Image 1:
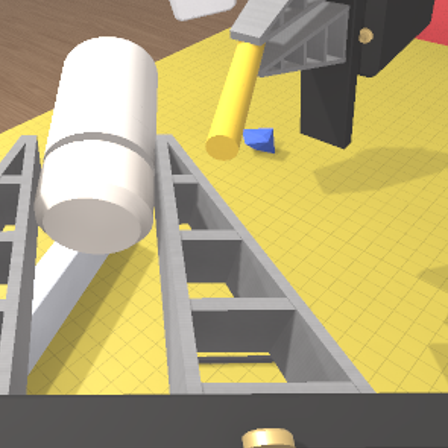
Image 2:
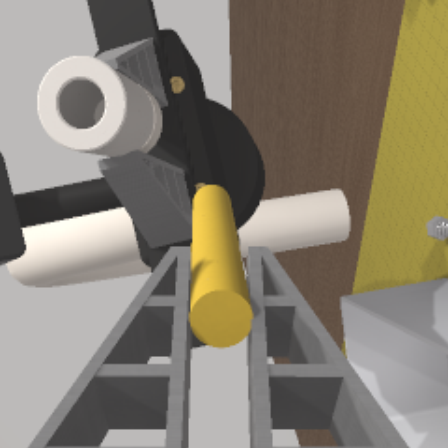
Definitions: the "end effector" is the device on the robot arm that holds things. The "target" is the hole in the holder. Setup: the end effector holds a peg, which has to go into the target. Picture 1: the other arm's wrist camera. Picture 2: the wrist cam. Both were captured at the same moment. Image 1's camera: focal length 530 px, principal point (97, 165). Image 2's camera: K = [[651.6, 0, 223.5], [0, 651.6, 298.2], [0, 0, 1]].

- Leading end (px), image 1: (221, 148)
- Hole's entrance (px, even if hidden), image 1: (110, 75)
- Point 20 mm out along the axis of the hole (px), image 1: (117, 19)
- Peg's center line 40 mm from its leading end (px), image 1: (246, 60)
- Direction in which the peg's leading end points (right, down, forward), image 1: [-0.34, 0.65, -0.68]
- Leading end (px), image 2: (211, 203)
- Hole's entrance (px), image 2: (81, 103)
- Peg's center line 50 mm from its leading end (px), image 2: (219, 293)
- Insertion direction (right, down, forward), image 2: [0.12, -0.16, 0.98]
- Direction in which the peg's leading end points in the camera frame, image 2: [-0.04, -0.38, 0.93]
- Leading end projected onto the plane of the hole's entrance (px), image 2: (213, 203)
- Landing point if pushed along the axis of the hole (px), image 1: (222, 155)

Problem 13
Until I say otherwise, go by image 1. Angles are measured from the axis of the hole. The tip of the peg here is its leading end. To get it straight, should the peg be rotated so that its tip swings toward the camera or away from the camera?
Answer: Away from the camera

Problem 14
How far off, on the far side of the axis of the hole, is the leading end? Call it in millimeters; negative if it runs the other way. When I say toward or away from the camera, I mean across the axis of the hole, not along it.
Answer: 24

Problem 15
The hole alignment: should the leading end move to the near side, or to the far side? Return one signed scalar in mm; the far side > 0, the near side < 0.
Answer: -24

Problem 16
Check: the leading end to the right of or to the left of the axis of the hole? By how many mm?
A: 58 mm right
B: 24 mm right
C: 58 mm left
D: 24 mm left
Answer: B

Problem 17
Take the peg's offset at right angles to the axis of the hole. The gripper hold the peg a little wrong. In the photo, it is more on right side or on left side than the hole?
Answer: Right side

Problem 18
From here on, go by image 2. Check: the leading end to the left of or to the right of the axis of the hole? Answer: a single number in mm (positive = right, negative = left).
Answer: 28

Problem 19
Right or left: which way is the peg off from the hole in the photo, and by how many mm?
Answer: Right, 28 mm

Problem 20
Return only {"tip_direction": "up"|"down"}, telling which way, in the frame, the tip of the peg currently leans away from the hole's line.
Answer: {"tip_direction": "up"}

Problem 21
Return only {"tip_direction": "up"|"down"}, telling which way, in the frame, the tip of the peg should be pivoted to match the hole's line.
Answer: {"tip_direction": "down"}
